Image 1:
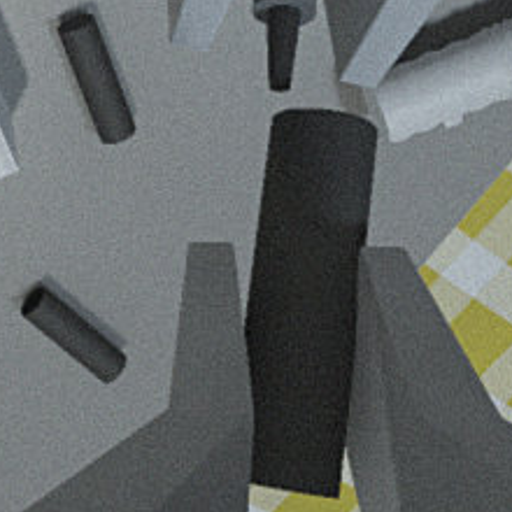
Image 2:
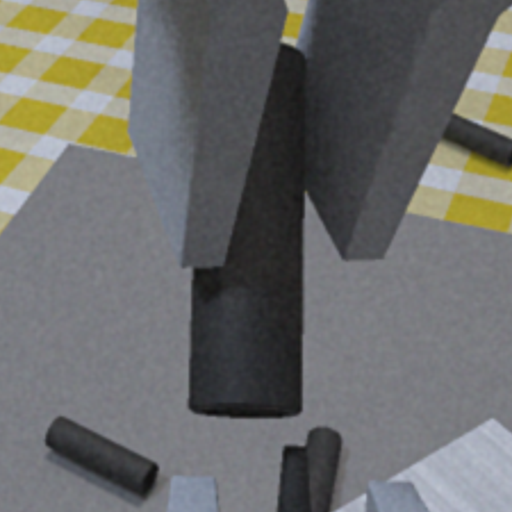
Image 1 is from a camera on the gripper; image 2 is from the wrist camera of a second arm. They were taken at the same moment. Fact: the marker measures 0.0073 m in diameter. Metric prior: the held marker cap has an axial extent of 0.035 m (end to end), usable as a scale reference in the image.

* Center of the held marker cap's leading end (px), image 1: [324, 122]
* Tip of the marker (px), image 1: [279, 87]
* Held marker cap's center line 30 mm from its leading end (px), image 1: [287, 435]
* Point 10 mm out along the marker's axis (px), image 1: [274, 181]
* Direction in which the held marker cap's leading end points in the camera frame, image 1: [0.17, -0.94, 0.28]
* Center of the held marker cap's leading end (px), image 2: [244, 413]
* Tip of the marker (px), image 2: [295, 446]
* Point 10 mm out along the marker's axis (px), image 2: [296, 338]
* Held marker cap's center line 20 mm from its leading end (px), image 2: [248, 205]
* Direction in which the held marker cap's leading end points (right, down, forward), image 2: [-0.04, 0.98, -0.19]
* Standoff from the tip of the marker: 3.0 mm
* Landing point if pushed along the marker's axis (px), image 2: [244, 445]
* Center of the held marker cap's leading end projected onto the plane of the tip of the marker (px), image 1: [325, 95]
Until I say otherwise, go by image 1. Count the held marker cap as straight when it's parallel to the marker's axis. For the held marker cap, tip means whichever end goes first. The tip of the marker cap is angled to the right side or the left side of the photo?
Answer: It is angled to the right side.
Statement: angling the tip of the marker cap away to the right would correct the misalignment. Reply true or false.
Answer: false
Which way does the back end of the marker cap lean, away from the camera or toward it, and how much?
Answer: Away from the camera, 8 degrees.
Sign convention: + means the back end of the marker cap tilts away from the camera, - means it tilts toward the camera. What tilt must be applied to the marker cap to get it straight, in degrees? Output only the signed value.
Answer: -8
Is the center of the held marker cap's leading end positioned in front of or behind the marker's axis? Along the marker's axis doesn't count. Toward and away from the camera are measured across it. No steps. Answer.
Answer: Behind
